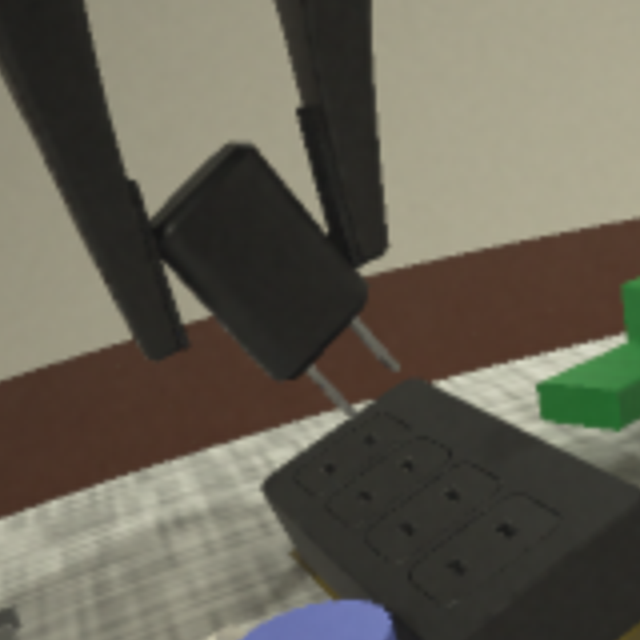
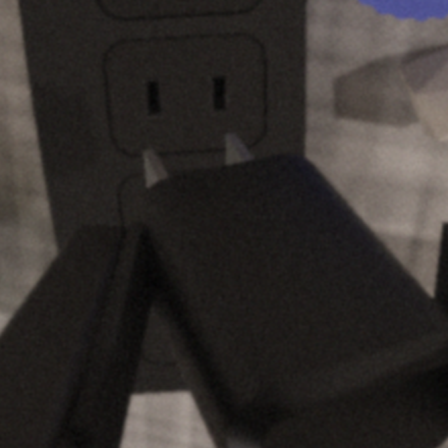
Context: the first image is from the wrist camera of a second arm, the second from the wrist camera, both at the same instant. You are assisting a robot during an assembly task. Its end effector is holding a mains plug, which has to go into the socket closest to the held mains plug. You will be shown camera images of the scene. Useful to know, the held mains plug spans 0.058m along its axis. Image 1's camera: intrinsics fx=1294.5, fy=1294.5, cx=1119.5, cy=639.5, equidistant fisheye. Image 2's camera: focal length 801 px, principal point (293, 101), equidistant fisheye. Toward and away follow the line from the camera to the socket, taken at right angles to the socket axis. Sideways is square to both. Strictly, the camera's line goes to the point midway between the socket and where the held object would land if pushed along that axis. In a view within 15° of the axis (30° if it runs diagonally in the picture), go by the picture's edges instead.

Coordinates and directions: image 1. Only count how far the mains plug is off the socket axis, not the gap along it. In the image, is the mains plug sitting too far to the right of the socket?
Yes

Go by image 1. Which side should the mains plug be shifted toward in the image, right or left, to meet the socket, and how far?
Left, 1.0 mm

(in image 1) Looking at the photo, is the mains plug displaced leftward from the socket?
No

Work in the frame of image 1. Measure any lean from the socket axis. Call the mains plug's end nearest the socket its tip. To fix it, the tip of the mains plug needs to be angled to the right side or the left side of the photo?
It needs to be angled to the left side.

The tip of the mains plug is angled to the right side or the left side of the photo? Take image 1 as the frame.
It is angled to the right side.

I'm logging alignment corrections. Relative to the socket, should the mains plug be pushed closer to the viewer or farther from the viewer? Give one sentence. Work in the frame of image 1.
It should be pushed farther from the viewer.

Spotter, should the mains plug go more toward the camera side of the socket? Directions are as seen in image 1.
No

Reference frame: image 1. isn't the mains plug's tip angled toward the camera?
no

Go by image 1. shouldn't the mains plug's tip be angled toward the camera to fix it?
yes

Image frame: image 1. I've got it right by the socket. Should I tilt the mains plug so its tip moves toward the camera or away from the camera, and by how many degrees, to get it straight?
Tip toward the camera, 3°
